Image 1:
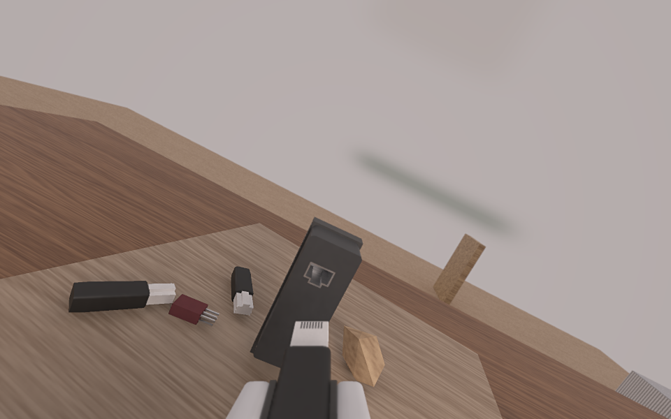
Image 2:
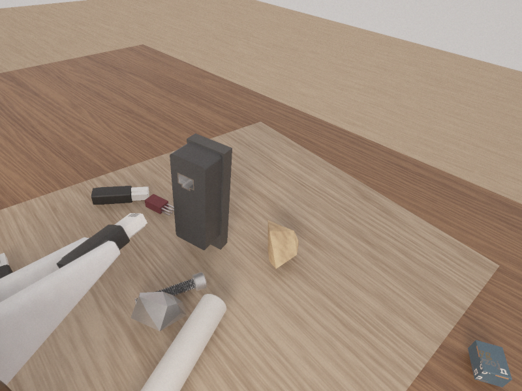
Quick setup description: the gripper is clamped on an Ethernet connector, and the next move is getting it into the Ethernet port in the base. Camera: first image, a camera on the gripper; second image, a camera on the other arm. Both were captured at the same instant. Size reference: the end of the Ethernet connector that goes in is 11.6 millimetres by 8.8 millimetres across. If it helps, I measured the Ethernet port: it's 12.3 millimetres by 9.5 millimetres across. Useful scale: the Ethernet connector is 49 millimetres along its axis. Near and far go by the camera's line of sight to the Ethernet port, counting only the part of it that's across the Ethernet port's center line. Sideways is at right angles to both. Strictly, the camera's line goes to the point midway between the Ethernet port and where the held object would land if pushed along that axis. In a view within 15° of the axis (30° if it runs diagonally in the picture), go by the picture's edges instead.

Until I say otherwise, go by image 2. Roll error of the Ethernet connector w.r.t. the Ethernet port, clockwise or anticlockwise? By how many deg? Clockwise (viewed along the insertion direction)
Anticlockwise, 26 degrees
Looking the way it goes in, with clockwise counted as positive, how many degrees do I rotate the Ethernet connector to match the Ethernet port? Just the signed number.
+26
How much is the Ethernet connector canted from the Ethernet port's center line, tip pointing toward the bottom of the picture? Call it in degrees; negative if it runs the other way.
-1
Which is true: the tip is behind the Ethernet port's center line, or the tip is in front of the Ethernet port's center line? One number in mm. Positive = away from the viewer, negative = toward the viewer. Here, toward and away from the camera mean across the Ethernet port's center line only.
0.6
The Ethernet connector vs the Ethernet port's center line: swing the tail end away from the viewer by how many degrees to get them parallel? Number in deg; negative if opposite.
-1
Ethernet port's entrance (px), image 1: (319, 274)
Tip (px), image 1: (312, 329)
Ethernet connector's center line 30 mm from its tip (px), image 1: (302, 405)
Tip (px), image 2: (139, 217)
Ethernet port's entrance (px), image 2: (185, 181)
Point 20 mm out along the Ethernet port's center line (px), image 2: (165, 196)
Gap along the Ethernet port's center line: 43.0 mm
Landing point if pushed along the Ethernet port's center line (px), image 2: (185, 182)
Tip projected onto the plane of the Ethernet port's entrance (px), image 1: (318, 275)
